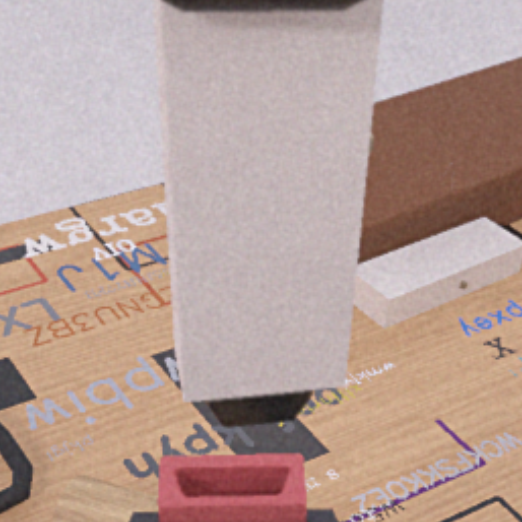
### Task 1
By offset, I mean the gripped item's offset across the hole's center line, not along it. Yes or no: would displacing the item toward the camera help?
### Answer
Yes
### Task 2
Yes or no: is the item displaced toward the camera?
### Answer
No
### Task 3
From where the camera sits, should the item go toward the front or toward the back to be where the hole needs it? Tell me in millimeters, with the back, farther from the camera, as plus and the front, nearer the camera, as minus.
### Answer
-1 mm
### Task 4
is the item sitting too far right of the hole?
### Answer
yes
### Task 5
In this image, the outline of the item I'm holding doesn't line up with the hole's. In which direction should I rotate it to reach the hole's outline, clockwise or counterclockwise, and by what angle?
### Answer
Clockwise, 7.5°.
